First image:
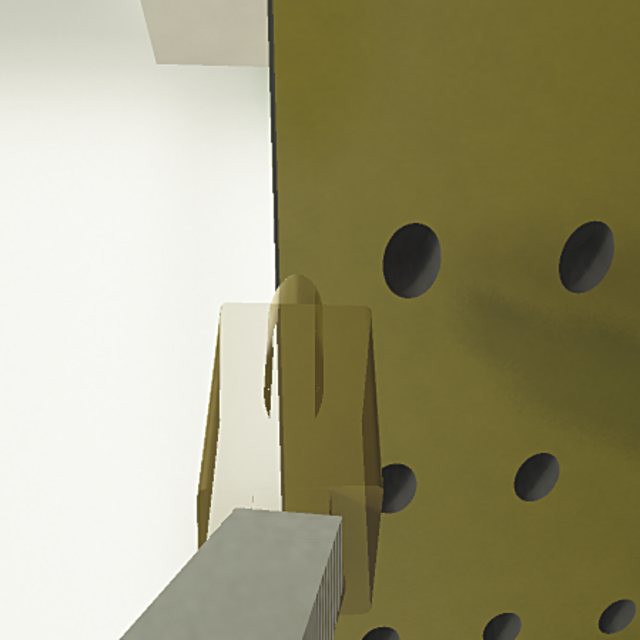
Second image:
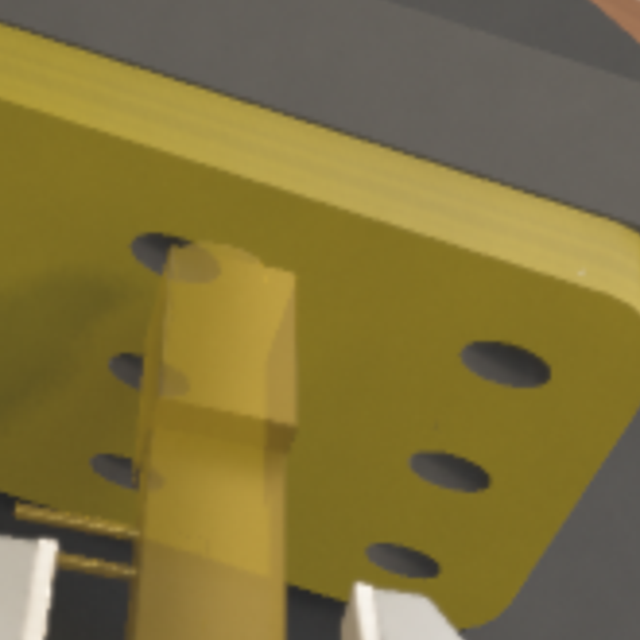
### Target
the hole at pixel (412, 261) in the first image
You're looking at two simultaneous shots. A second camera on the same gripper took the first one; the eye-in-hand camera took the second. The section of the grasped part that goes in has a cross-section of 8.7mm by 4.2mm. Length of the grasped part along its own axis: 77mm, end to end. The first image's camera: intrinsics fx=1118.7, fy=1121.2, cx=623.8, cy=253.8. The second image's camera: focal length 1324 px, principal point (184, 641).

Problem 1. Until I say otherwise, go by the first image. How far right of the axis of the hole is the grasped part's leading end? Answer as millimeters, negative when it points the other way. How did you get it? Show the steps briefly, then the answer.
Leading end at (296, 317), hole at (412, 261)
Gap along the axis ≈ 12.0 mm
Pushed straight in, it lands at (293, 218)
Its miss has a component of 114.8 px left
Scale that way ≈ 11.25 px/mm
Offset = 114.8 / 11.25 = 10.2 mm
Answer: -10.2

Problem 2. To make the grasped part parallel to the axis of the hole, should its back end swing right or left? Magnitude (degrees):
right, 1°

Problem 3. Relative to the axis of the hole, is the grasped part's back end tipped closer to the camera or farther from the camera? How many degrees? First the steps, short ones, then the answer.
Leading end at (296, 317)
10 mm back along its center line: (293, 395)
If it were straight, that would be at (298, 414)
The difference has a component of 16.9 px closer to the camera
At about 8.58 px/mm, that's 16.9 / 8.58 = 2.0 mm
Its back end leans asin(2.0 / 10) = 12° that way, so its leading end points farther from the camera
Answer: closer, 12°

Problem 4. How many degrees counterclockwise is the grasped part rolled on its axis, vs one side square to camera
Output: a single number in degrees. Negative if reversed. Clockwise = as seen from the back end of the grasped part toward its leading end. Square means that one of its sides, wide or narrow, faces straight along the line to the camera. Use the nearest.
-1

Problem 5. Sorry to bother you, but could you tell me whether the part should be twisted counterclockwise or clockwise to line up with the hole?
Counterclockwise

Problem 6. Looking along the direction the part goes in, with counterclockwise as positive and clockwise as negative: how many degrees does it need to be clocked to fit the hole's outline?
3°

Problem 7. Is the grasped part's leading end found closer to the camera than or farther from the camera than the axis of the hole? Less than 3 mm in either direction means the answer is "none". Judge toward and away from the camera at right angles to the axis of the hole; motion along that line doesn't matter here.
closer
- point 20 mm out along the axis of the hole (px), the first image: (434, 430)
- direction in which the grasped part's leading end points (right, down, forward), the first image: [-0.22, -0.53, 0.82]
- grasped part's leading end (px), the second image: (221, 263)
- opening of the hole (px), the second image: (175, 258)
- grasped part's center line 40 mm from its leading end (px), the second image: (206, 595)
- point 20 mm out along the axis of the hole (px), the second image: (124, 383)
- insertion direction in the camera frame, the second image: [0.24, -0.77, 0.59]
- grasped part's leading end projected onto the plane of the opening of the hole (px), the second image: (249, 189)
